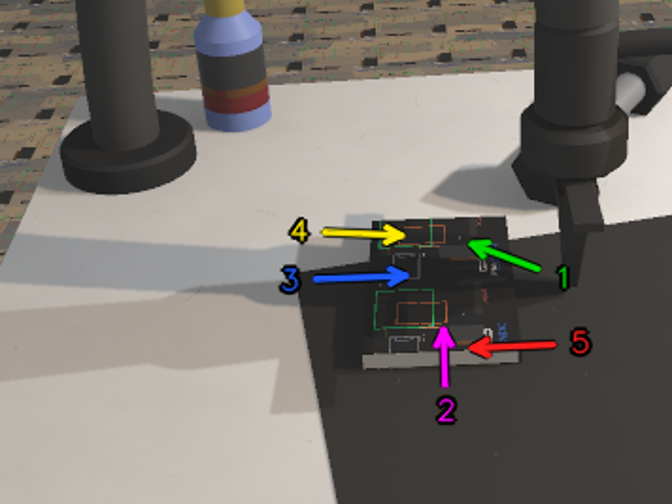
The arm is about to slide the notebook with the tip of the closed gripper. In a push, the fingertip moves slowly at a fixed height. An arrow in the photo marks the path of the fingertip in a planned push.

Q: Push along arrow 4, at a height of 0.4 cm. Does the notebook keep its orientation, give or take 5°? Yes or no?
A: No
